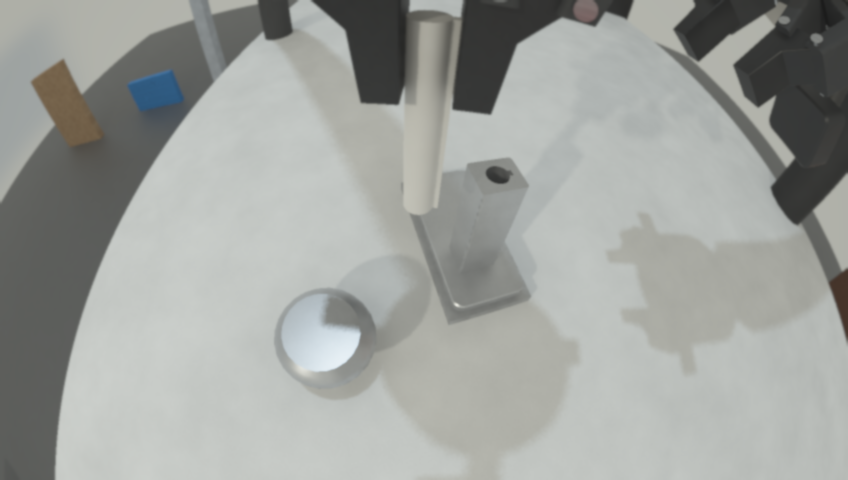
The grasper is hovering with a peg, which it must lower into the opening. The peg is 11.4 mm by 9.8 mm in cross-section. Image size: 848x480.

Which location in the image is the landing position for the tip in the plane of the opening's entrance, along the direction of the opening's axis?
(417, 214)
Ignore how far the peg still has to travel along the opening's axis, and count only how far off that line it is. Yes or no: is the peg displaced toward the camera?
Yes
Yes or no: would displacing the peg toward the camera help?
No
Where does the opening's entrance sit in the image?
(498, 174)
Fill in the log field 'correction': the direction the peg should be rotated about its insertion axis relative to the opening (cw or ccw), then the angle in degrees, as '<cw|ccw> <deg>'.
ccw 22
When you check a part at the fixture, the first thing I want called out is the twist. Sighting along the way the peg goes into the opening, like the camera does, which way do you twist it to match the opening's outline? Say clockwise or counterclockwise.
counterclockwise
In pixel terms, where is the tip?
(418, 203)
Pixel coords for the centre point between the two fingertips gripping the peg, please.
(428, 89)
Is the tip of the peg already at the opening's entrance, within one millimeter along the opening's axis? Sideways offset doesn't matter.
No
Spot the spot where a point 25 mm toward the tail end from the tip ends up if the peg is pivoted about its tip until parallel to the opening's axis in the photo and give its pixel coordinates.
(421, 144)
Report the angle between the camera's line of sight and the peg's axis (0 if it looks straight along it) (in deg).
40
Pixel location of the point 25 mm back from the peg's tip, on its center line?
(421, 144)
